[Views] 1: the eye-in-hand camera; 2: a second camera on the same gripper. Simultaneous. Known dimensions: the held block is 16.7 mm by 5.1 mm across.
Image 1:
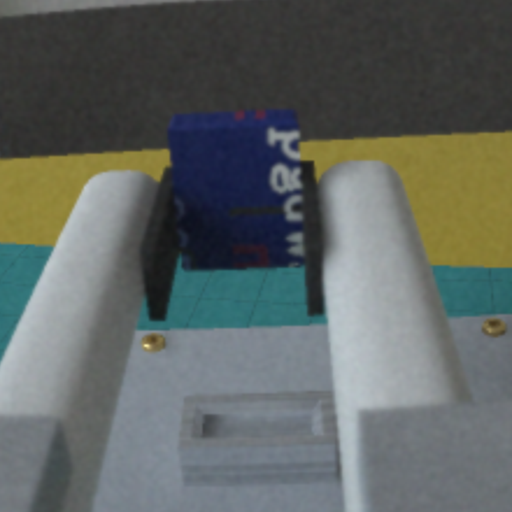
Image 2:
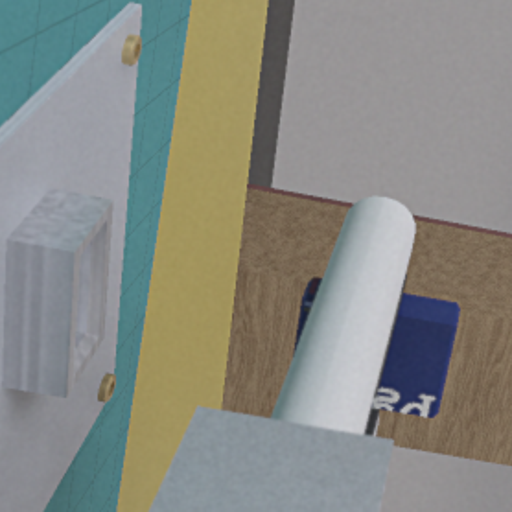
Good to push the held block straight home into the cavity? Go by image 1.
Yes. It's lined up and straight, so push it straight in.
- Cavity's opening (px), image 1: [257, 418]
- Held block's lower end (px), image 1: [243, 262]
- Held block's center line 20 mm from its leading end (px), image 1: [234, 128]
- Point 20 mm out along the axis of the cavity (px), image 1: [249, 315]
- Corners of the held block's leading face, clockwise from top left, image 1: [190, 257], [298, 253], [299, 267], [187, 271]
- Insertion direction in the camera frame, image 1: [0.04, 0.90, 0.42]
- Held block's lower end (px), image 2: [298, 334]
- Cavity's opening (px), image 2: [90, 298]
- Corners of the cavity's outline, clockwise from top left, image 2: [102, 232], [95, 334], [77, 363], [84, 258]
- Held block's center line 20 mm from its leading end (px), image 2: [438, 359]
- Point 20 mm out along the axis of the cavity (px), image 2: [234, 324]
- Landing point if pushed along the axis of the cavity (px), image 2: [90, 297]
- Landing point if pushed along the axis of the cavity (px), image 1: [256, 419]
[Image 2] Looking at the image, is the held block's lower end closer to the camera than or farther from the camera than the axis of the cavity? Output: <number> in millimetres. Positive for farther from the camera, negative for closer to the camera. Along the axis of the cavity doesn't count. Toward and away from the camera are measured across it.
-0.2
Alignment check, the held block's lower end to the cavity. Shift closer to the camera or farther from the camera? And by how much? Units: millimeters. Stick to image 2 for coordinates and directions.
Farther, 0.2 mm
